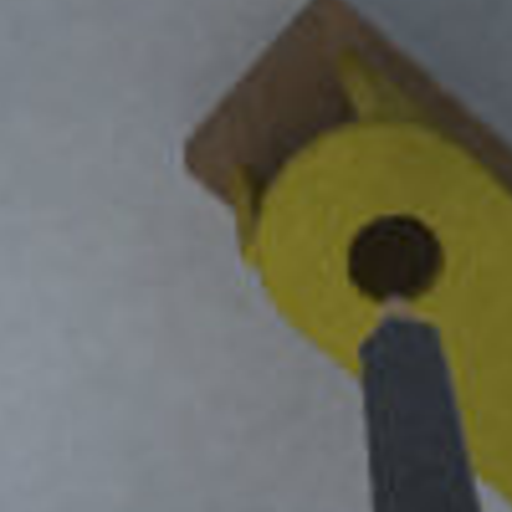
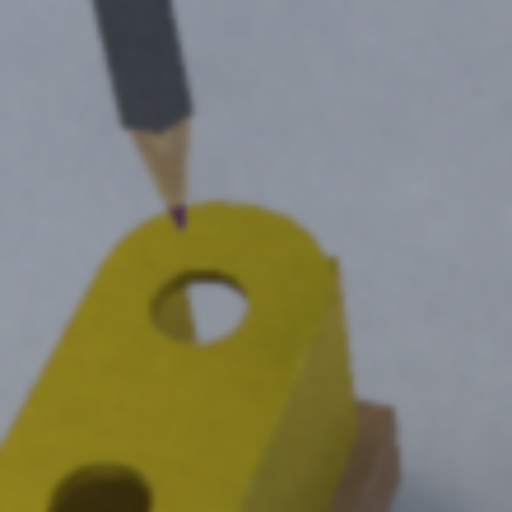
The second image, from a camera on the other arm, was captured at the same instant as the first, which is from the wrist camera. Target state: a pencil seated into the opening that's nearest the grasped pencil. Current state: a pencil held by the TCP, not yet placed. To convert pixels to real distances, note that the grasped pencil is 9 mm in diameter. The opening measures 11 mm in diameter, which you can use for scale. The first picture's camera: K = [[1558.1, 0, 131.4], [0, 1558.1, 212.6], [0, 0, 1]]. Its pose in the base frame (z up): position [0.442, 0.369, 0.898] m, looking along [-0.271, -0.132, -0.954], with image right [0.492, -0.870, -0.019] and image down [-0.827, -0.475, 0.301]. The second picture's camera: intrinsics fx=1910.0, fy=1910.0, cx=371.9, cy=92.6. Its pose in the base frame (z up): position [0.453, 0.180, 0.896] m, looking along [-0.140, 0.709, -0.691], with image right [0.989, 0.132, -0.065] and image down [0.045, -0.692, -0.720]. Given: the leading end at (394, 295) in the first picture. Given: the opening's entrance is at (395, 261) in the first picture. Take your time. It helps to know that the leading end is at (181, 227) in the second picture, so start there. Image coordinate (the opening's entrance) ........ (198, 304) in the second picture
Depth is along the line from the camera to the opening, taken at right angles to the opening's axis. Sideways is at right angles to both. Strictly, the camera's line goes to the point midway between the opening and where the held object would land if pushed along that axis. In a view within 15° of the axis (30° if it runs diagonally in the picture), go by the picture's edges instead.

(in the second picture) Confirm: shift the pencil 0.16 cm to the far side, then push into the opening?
No. That move goes the wrong way. Swing the pencil's rear end 5 deg to the near side, pivoting on its leading end. Shift the pencil 0.16 cm to the near side. Then push it straight in.
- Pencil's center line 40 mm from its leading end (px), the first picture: (420, 460)
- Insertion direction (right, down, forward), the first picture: [0.02, -0.30, 0.95]
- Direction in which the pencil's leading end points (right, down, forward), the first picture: [0.11, -0.30, 0.95]
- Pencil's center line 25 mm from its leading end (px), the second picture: (143, 50)
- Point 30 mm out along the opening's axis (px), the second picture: (161, 118)
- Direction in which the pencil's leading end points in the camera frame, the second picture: [0.09, 0.77, 0.63]
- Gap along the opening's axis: 1.14 cm
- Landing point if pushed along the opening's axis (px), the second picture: (194, 293)
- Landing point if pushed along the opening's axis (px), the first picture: (380, 260)
